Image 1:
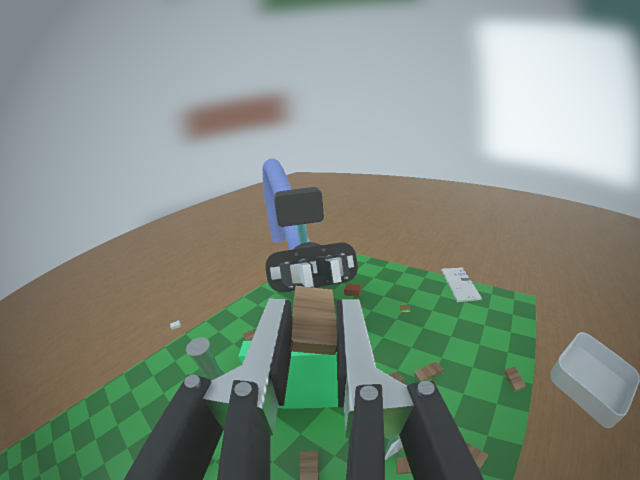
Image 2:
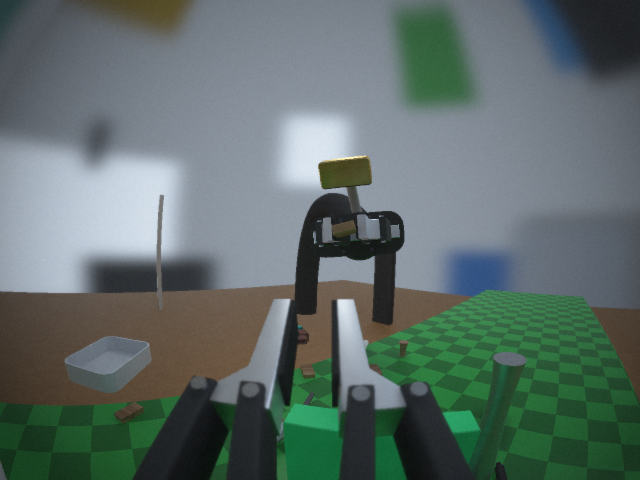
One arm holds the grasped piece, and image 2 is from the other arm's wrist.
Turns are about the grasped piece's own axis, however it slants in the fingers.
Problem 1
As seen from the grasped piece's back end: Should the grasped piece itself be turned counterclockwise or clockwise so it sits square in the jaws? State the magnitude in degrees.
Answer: Counterclockwise, 10°

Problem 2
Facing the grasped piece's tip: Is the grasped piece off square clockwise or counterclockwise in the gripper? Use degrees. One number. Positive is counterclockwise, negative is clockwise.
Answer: 10
